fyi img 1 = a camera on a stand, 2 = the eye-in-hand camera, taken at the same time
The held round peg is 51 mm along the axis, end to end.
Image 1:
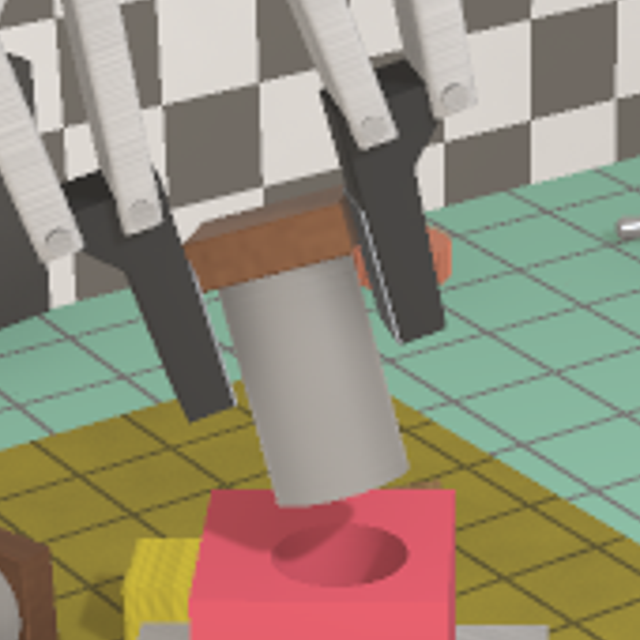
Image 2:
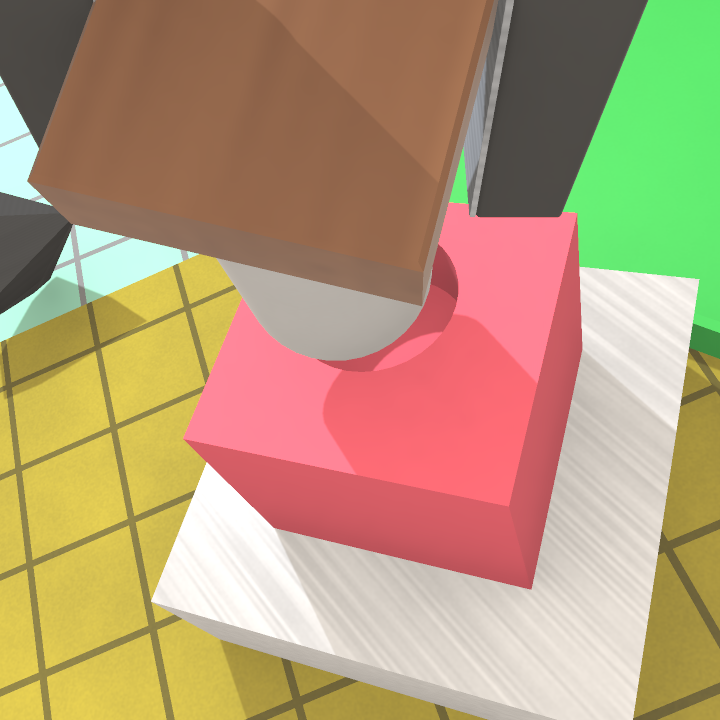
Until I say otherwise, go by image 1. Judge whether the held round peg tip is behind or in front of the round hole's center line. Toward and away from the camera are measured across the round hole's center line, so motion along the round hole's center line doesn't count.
Behind

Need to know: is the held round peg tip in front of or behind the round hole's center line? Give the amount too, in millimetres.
Behind, 3.9 mm

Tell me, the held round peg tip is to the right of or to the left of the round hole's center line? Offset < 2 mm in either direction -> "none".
none

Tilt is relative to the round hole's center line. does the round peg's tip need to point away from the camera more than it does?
yes

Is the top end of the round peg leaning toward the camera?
No

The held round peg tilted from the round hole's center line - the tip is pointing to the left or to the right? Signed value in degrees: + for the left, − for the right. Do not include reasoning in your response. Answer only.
-13
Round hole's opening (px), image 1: [339, 554]
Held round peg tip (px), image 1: [343, 484]
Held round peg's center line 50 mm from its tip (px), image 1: [269, 218]
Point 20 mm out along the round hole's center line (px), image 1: [336, 456]
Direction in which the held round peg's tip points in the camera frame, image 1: [0.27, 0.93, 0.27]
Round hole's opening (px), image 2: [372, 295]
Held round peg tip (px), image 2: [337, 268]
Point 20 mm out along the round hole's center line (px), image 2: [336, 208]
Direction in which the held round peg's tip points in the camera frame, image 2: [0.06, 0.22, 0.97]
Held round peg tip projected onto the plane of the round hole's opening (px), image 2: [359, 318]
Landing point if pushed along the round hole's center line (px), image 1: [344, 544]

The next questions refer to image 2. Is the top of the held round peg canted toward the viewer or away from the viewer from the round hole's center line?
Toward

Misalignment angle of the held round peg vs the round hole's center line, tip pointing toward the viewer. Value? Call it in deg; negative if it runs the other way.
-20

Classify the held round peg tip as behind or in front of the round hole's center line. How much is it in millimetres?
In front, 2.8 mm

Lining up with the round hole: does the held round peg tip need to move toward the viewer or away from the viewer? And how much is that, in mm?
Away, 2.8 mm

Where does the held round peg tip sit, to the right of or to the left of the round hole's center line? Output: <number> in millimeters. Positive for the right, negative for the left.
-3.0

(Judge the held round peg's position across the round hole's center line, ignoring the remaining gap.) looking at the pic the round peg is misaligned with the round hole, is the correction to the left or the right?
to the right
